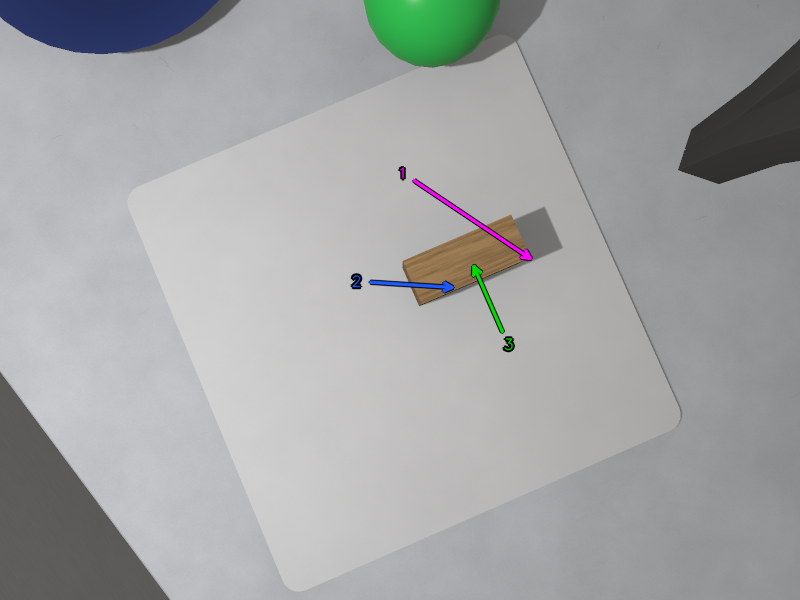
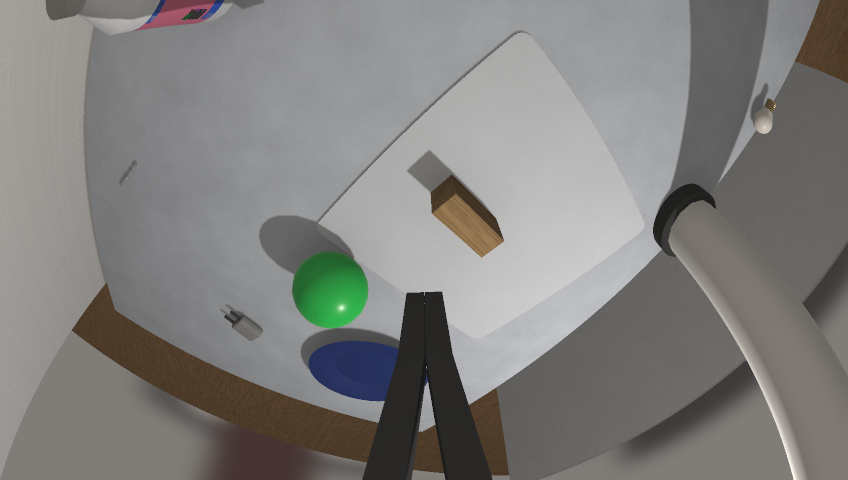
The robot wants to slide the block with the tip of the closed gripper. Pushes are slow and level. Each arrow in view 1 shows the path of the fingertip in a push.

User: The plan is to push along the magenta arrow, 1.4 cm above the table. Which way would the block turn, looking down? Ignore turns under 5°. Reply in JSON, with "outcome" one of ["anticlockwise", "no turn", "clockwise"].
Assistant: {"outcome": "clockwise"}
